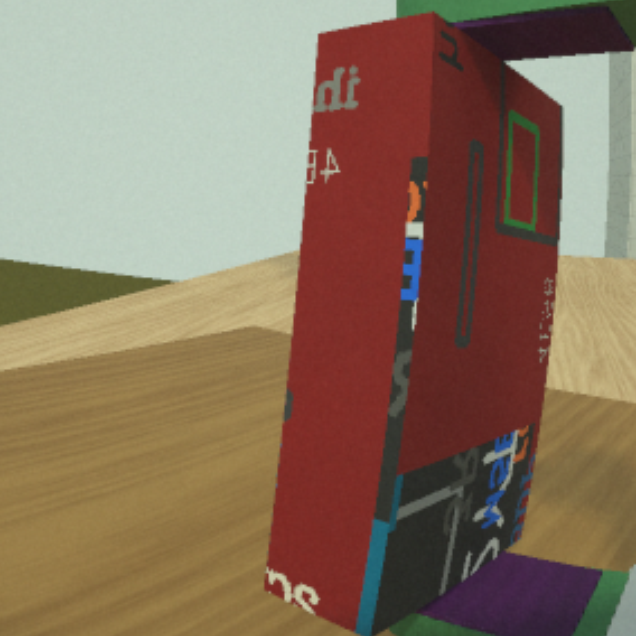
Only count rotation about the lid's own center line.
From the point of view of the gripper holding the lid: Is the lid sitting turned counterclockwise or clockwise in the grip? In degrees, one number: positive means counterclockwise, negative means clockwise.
-8
